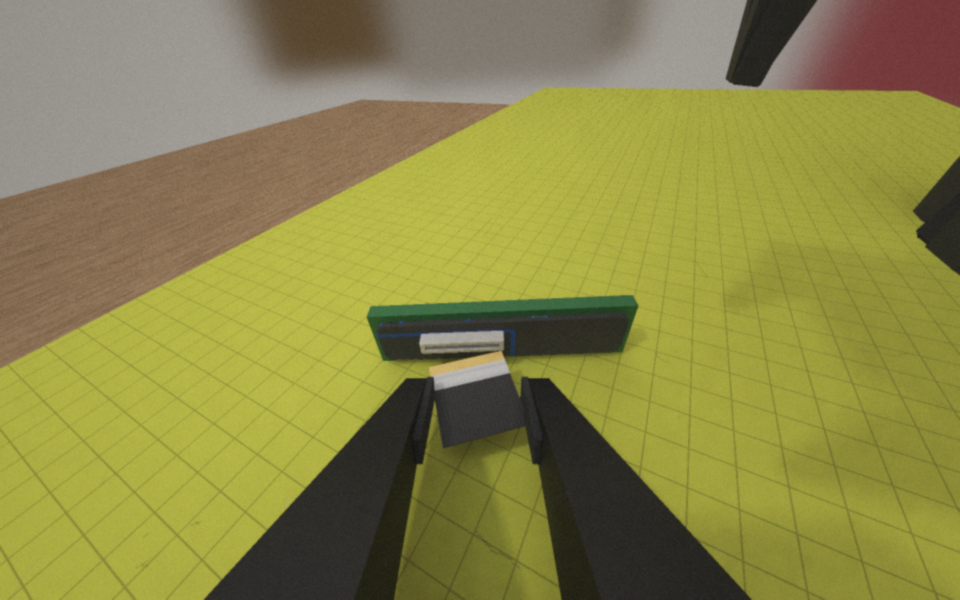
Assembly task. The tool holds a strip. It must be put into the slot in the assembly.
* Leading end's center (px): (465, 359)
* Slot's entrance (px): (462, 347)
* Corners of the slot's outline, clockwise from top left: (425, 347), (498, 344), (498, 347), (426, 350)
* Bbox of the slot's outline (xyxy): [425, 344, 498, 350]
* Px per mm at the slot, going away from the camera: 1.7
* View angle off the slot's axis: 49 degrees
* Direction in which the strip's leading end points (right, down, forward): [-0.24, -0.63, 0.74]
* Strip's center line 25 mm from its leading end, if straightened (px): (463, 425)
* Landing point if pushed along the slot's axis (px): (466, 343)
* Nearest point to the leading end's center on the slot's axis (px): (461, 363)
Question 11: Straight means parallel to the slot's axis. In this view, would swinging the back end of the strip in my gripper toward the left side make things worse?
No
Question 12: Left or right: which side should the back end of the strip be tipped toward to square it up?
Left
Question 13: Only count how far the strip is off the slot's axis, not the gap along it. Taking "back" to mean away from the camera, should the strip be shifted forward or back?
back
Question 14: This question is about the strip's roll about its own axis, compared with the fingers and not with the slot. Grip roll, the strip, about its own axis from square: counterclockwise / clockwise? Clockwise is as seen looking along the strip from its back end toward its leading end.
Counterclockwise
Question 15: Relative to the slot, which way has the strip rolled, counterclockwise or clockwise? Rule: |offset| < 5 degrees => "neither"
neither
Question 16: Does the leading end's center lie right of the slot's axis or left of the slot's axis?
Right
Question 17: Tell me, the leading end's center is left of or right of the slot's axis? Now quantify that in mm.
Right, 1.6 mm
